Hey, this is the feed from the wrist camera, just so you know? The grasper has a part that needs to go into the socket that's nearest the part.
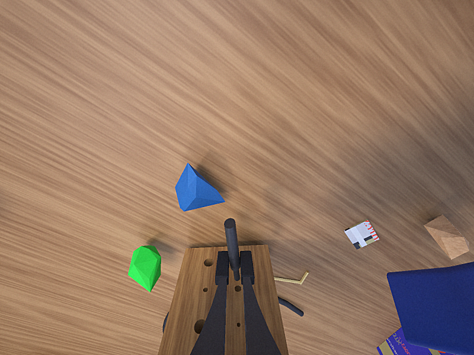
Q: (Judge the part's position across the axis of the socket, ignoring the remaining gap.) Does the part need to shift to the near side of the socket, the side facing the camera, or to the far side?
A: near
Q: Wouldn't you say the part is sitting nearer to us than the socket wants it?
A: No
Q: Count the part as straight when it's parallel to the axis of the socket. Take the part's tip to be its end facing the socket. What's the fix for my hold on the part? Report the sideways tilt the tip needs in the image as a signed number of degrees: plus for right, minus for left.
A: -2.5°
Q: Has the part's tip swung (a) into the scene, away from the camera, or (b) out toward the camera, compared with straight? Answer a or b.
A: b
